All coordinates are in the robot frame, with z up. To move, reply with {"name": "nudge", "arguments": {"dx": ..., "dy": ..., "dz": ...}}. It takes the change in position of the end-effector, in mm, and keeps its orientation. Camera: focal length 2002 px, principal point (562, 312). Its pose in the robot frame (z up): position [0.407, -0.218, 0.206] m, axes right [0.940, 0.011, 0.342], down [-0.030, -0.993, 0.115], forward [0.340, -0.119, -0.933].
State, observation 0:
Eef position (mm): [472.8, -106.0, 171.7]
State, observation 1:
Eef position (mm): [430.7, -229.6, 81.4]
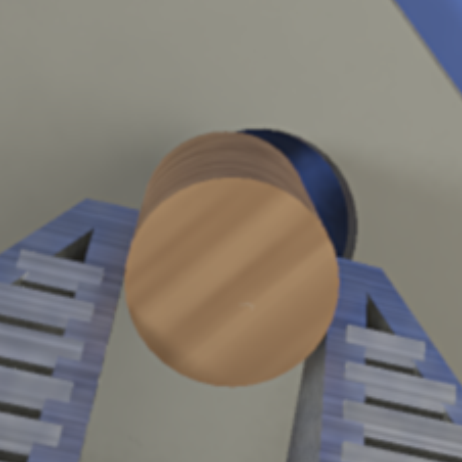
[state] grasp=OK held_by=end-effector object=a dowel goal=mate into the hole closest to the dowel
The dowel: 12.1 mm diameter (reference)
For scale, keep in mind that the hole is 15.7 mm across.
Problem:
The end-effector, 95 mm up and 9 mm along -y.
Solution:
{"name": "nudge", "arguments": {"dx": 0.0, "dy": -9.0, "dz": 95.0}}

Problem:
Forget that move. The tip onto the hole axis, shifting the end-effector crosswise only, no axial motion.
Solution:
{"name": "nudge", "arguments": {"dx": 4.2, "dy": -1.8, "dz": 0.0}}
